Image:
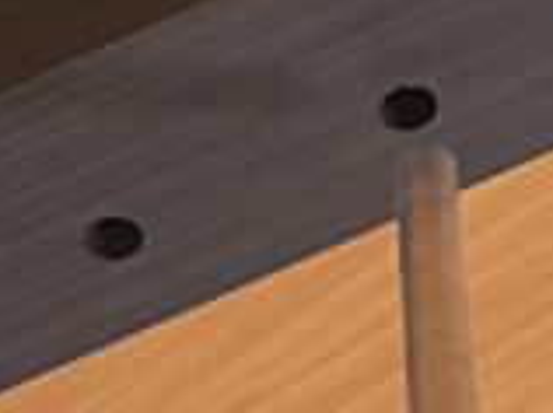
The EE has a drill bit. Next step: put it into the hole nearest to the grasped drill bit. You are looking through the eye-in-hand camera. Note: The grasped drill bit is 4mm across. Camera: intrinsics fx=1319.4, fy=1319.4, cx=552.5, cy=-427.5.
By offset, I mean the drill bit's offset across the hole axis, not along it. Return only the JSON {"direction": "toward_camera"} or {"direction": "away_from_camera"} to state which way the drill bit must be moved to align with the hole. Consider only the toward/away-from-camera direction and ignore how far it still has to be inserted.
{"direction": "away_from_camera"}
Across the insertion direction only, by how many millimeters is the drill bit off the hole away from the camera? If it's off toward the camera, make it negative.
-1.5 mm
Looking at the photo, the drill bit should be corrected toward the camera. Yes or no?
No
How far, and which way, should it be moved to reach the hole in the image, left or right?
0.9 mm left
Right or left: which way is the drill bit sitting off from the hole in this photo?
right
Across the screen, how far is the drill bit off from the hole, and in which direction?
0.9 mm to the right
